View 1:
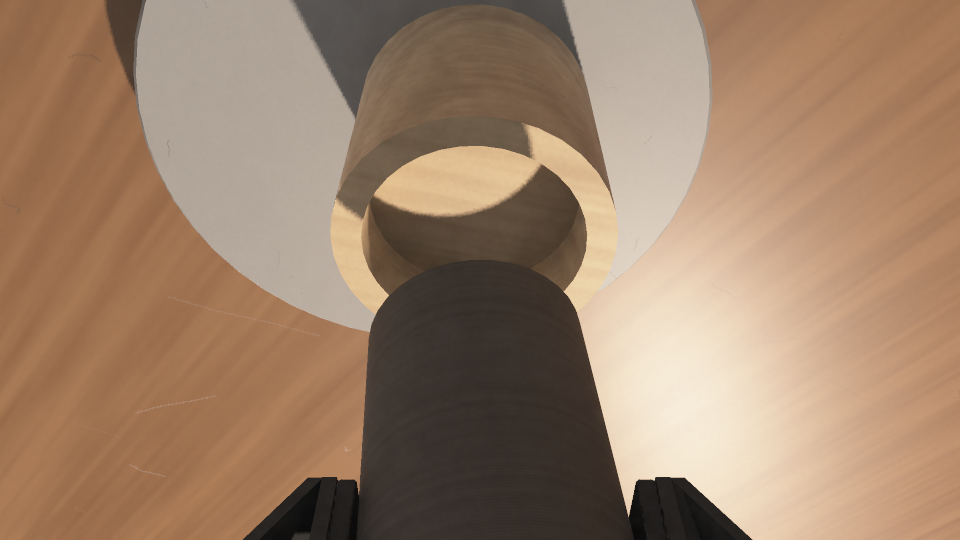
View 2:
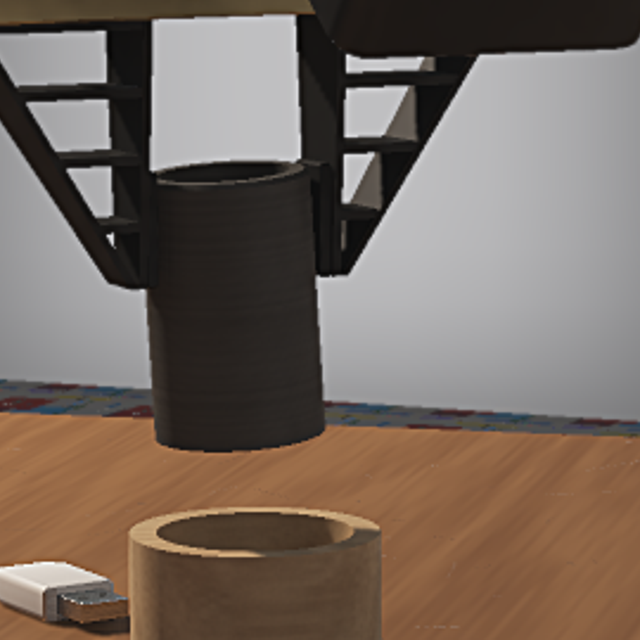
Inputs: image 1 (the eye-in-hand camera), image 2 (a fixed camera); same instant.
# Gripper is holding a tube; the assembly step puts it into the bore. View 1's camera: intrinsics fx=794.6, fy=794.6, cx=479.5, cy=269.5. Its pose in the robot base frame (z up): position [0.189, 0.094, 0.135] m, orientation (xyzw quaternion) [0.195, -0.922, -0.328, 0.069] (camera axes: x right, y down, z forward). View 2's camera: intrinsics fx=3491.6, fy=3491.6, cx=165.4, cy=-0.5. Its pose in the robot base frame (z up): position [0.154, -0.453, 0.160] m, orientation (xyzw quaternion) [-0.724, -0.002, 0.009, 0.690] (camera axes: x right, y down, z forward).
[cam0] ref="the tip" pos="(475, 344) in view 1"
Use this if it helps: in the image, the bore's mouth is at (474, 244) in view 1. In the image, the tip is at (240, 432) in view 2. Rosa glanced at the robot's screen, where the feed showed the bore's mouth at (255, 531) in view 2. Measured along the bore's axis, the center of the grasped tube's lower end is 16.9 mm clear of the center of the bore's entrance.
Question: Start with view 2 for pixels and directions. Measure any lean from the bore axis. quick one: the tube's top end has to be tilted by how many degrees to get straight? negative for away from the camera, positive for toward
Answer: -3°
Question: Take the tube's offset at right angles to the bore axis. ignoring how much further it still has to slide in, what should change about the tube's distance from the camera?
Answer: make it closer
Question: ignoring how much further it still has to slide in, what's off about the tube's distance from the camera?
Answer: it's too far
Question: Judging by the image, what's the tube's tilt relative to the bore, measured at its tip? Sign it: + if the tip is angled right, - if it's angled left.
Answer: 3°
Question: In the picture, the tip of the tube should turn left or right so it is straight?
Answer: left
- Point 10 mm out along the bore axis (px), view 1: (473, 285)
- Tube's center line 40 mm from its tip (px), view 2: (225, 212)
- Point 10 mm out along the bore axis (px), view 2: (254, 475)
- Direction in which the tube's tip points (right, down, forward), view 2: [0.07, 0.99, 0.09]
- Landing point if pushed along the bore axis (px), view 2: (241, 526)
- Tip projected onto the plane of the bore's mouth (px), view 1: (476, 270)
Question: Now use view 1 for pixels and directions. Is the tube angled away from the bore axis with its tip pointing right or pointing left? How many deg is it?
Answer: Left, 4 deg
